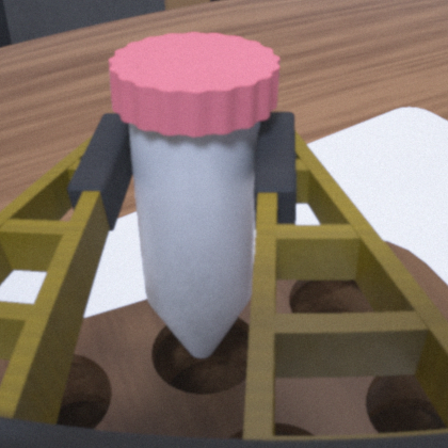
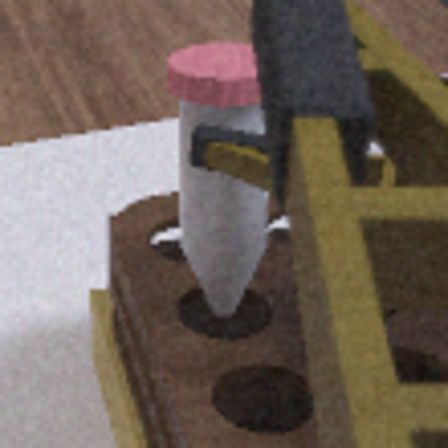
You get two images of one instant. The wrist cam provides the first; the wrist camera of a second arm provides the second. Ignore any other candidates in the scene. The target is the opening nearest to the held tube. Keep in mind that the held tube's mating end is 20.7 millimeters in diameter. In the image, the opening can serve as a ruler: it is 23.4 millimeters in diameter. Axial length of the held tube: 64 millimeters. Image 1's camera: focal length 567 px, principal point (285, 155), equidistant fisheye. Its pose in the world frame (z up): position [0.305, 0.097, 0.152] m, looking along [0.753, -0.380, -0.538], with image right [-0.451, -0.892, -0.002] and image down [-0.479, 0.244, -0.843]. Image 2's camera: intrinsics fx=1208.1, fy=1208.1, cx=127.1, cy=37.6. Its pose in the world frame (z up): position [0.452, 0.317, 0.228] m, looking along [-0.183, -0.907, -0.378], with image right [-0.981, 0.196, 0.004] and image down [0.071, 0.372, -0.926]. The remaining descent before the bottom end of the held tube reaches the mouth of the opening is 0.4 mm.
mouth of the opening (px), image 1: (205, 349)
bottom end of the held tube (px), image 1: (201, 348)
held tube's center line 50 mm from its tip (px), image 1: (194, 142)
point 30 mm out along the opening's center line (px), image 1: (189, 246)
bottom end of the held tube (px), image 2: (223, 311)
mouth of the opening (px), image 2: (224, 310)
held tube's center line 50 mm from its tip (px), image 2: (223, 119)
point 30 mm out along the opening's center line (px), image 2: (228, 203)
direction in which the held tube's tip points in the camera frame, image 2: [0.02, 0.95, 0.30]
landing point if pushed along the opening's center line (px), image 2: (223, 312)
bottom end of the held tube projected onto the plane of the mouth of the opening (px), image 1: (201, 349)
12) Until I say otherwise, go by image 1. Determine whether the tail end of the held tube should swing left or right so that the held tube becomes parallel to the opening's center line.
left
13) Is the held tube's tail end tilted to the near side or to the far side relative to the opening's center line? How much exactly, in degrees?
far side, 2°
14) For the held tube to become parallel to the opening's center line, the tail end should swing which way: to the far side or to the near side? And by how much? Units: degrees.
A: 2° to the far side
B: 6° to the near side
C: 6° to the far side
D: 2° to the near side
D
